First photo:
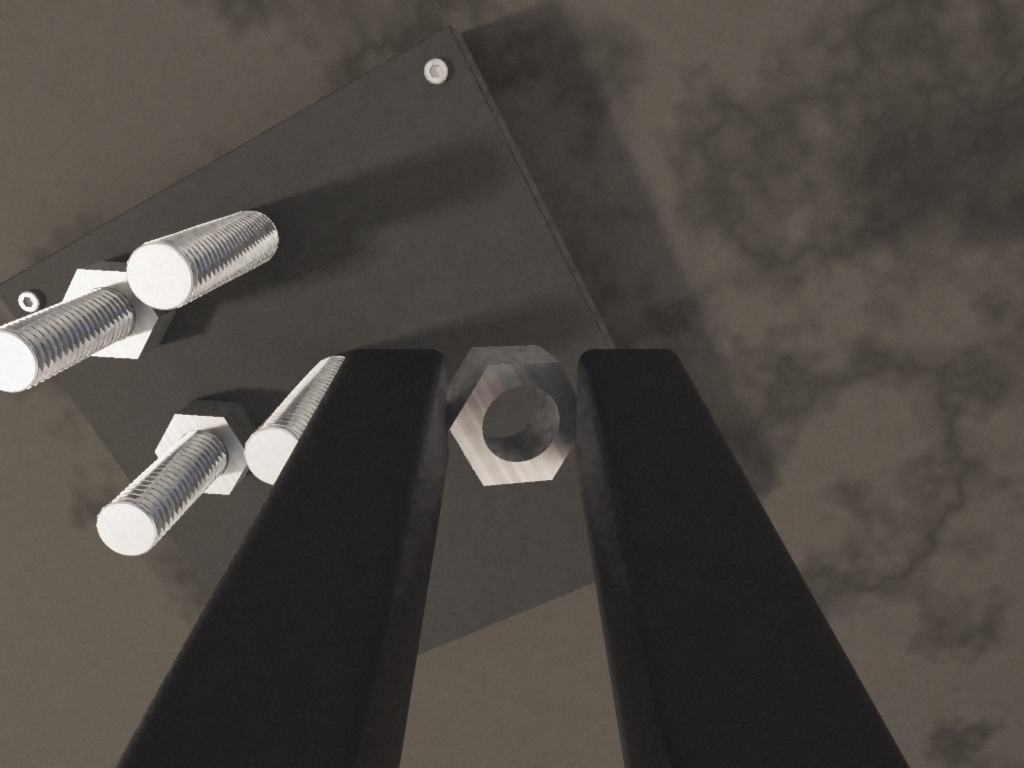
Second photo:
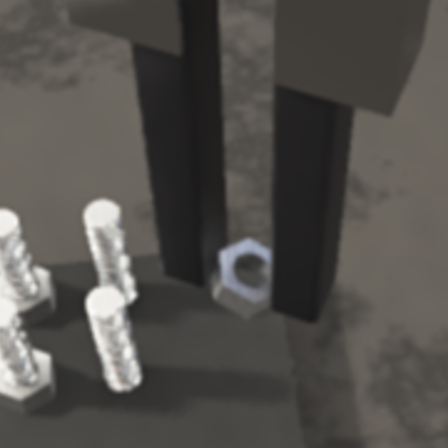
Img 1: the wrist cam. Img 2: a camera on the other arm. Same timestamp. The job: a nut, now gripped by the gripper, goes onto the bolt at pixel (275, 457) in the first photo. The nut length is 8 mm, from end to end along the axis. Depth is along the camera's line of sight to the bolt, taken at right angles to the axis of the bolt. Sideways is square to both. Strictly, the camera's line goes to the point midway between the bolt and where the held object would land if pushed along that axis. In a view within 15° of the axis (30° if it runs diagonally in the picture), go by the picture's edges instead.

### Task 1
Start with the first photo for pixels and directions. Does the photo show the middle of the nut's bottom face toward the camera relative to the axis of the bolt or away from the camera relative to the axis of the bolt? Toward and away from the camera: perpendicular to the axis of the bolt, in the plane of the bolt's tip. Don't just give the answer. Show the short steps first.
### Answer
The first photo: leading end at [502, 402], bolt at [275, 457]
The second photo: leading end at [242, 286], bolt at [104, 300]
Let g be the gap along the axis, d the offset away from the first photo's camera, and s the offset to the right in the first photo
s ≈ 24.5 mm
In the first photo it looks -23.5 mm out along the axis: 0.5 g + 0.85 d - 0.16 s = -23.5
In the second photo it looks -4.6 mm out along the axis: 0.61 g - 0.33 d - 0.72 s = -4.6
Solving: g = 6.8 mm, d = -27.0 mm
So: toward
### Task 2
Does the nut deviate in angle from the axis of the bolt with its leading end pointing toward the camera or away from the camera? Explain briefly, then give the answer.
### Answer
Leading end at [502, 402]
10 mm back along its center line: [525, 428]
If it were straight, that would be at [496, 430]
The difference has a component of 12.8 px toward the camera
At about 7.56 px/mm, that's 12.8 / 7.56 = 1.7 mm
Its back end leans asin(1.7 / 10) = 10° that way, so its leading end points away from the camera
So: away
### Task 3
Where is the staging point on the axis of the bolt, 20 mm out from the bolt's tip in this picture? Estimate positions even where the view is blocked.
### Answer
[224, 521]
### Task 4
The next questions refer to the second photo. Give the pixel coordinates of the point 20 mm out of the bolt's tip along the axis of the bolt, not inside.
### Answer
[92, 252]
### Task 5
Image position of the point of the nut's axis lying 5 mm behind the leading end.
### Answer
[248, 277]
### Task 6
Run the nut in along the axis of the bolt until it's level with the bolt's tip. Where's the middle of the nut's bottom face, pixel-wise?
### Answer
[243, 302]
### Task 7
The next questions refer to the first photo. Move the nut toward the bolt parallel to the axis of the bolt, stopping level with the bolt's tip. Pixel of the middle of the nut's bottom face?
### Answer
[505, 386]
